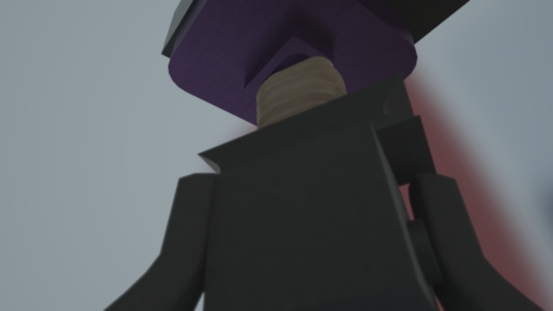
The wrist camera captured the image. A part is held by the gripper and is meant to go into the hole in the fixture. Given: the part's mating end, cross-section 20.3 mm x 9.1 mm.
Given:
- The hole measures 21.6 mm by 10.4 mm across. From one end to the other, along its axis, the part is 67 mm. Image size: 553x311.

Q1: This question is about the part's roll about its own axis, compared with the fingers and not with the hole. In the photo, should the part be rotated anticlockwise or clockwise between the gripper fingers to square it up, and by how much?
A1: It should be rotated 25° clockwise between the fingers.
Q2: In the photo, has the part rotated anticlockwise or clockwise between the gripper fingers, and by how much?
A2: It has rotated 25° anticlockwise between the fingers.
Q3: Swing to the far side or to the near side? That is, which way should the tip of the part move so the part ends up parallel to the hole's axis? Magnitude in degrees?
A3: Near side, 5 deg
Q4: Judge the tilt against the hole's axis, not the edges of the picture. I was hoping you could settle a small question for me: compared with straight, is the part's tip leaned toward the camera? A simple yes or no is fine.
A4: No
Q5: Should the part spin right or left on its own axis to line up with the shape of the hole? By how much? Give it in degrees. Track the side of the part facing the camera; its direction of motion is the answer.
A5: Left, 27 deg
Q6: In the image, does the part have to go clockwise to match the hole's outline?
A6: No.
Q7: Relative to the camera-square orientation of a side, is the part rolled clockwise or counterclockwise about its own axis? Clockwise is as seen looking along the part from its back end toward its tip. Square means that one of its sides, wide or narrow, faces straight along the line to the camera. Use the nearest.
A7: Counterclockwise
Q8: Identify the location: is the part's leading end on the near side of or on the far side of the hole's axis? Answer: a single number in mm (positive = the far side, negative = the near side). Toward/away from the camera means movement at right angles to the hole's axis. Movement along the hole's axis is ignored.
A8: -10.6
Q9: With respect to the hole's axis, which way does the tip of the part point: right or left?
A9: Left
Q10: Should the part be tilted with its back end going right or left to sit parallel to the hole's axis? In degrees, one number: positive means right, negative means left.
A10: -4
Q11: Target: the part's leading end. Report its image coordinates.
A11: (298,77)
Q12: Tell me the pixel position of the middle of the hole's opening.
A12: (287,77)
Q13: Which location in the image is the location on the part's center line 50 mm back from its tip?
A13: (320,238)
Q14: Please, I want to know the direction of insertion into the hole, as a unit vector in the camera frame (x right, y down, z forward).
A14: [0.02, -0.81, 0.59]
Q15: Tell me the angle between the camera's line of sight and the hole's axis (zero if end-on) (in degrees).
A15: 42 deg
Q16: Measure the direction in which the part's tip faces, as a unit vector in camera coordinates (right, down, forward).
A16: [-0.04, -0.75, 0.66]
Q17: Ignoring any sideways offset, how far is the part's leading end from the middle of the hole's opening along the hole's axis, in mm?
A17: 11.8 mm
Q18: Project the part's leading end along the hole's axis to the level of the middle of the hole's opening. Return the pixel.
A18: (297,50)
